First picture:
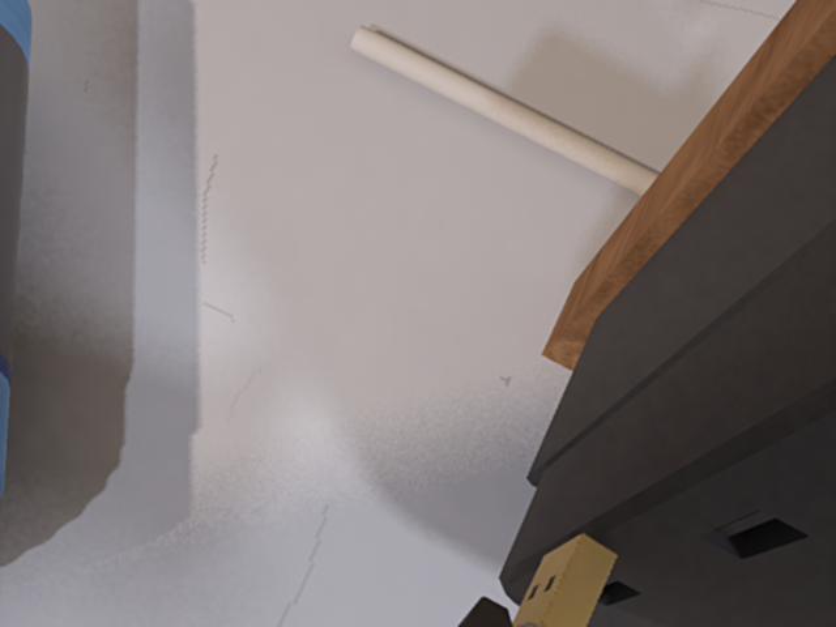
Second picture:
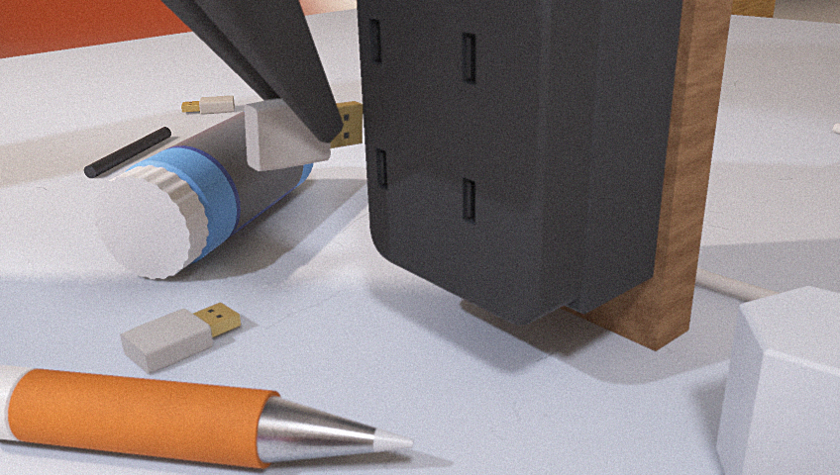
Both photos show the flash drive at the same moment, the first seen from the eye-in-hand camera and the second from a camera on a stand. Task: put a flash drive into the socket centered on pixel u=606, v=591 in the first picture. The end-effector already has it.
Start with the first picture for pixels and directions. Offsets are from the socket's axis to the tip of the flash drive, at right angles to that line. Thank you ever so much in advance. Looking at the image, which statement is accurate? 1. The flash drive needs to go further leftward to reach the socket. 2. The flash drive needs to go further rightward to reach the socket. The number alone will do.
2

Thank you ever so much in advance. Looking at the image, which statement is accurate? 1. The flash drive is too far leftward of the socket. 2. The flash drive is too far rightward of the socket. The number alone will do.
1

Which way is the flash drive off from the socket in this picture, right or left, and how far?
Left, 4 mm

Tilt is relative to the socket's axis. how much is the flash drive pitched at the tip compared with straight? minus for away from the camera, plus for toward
-4°

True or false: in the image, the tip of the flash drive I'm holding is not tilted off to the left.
True

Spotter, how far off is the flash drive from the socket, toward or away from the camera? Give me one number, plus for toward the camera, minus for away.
+15 mm
